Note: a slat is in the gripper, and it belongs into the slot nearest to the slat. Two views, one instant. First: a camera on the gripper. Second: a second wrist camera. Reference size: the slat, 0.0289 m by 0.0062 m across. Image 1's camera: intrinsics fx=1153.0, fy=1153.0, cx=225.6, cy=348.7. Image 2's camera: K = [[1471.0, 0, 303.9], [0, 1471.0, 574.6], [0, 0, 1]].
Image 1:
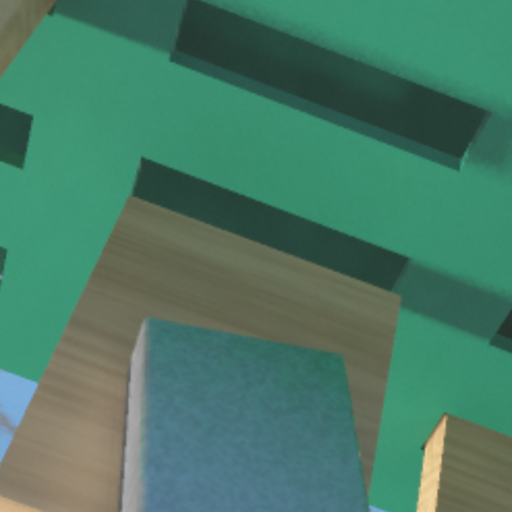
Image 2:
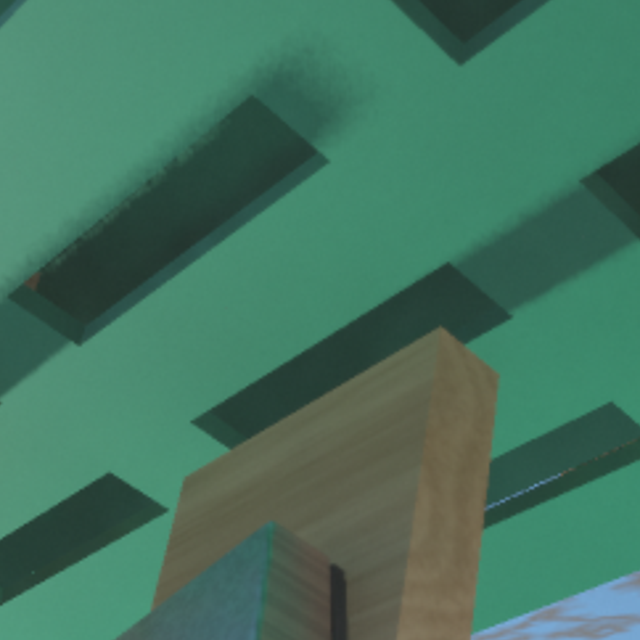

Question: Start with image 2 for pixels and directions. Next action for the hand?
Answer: It's lined up and straight, so slide it straight in.
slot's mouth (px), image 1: x=267, y=233
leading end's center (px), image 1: x=257, y=266
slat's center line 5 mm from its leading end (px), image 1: x=247, y=298
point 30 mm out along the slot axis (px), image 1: x=199, y=439
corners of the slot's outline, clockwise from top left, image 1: x=141, y=156, x=412, y=259, x=387, y=306, x=126, y=208
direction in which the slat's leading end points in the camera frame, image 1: [0.21, -0.67, 0.72]
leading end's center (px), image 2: x=331, y=427
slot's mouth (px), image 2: x=340, y=373
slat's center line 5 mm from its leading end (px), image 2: x=321, y=478
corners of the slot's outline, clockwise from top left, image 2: x=189, y=421, x=448, y=261, x=513, y=317, x=251, y=464
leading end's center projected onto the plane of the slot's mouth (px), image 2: x=341, y=373
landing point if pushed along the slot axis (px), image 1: x=268, y=234
